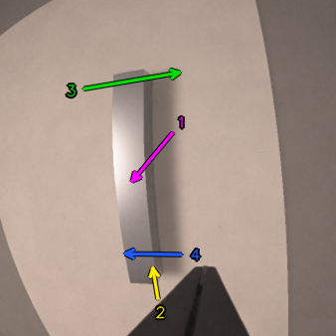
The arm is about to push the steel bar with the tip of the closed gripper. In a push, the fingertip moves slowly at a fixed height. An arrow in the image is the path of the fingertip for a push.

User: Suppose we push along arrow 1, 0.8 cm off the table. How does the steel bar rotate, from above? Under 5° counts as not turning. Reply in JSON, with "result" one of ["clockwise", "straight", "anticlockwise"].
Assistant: {"result": "anticlockwise"}
